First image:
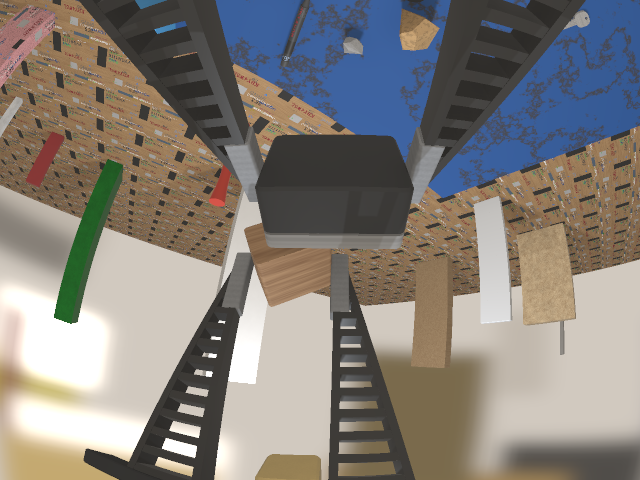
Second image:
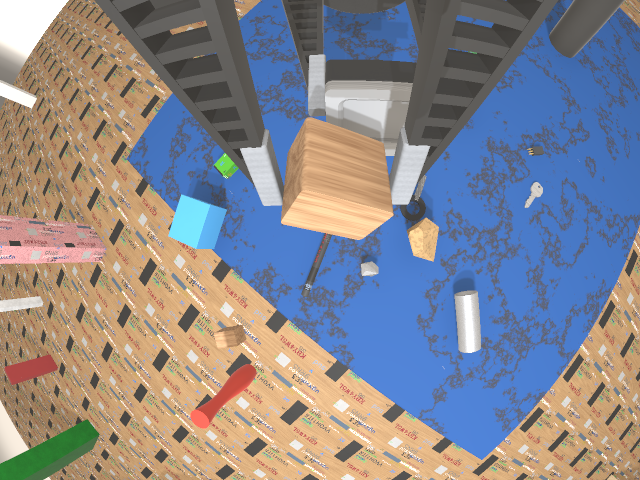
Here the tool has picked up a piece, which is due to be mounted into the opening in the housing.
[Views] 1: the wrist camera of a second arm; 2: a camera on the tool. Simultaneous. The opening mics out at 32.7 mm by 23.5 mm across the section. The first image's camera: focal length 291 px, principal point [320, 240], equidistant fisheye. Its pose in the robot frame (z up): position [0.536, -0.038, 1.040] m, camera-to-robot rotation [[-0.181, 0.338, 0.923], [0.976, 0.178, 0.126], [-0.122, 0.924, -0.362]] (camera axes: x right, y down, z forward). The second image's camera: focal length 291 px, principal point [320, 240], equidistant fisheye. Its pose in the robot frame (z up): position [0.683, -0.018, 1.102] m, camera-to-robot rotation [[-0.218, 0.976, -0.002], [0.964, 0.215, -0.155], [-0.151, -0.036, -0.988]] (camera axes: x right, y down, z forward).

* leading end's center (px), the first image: [286, 233]
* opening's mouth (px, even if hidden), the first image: [334, 212]
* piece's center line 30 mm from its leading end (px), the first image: [293, 277]
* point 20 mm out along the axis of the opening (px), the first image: [334, 249]
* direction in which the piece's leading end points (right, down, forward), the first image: [-0.03, -0.70, -0.71]
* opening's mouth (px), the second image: [382, 126]
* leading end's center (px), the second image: [335, 148]
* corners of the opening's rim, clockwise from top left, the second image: [343, 103], [427, 106], [415, 146], [342, 145]
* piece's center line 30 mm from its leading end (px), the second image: [335, 216]
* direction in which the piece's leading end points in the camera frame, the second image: [0.02, -0.91, 0.42]
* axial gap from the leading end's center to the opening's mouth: 12 mm
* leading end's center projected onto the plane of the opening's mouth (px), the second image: [334, 127]
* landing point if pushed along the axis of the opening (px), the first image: [282, 210]
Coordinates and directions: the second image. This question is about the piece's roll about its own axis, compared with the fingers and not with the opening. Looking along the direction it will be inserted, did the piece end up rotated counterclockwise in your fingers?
No
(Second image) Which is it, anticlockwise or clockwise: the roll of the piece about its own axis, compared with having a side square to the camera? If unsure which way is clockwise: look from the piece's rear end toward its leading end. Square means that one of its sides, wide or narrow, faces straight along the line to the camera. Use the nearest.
clockwise
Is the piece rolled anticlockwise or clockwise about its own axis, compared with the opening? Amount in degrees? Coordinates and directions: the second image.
clockwise, 26.5°
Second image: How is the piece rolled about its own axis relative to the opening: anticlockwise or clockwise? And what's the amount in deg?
clockwise, 26.5°
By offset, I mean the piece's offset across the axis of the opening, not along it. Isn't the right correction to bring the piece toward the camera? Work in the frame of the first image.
Yes
